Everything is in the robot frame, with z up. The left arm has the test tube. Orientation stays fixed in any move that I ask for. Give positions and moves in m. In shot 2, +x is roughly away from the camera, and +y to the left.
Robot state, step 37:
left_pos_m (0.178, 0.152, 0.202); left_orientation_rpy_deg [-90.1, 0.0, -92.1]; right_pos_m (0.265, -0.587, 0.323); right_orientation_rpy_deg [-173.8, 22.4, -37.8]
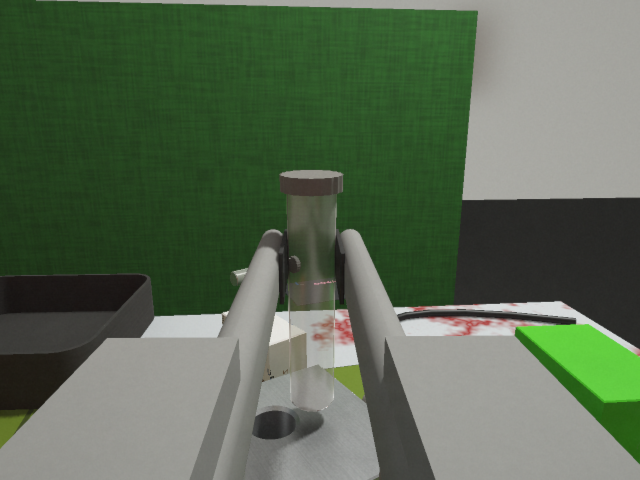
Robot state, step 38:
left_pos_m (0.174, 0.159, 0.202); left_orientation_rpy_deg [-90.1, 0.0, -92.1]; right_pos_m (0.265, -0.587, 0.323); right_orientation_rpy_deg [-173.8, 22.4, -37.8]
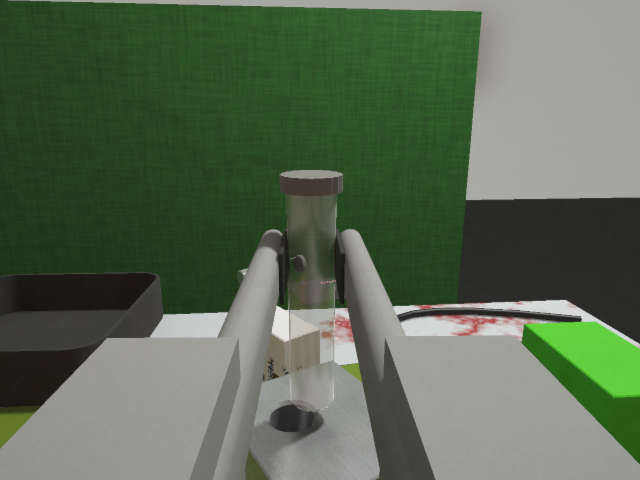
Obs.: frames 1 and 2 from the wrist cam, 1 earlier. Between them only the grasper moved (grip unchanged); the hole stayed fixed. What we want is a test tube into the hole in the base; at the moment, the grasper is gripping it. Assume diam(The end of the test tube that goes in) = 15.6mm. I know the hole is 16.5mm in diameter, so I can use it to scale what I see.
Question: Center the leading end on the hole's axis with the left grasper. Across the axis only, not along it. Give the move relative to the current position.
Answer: (0.001, 0.007, 0.000)
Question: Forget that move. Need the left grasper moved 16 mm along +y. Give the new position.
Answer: (0.174, 0.175, 0.202)
